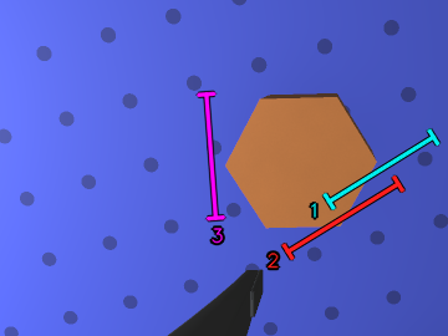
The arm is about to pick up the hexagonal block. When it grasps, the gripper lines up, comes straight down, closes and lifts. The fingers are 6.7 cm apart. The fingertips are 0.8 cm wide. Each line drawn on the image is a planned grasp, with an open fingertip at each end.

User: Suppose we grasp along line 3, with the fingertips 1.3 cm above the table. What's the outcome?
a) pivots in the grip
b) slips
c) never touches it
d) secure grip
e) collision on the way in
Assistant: c
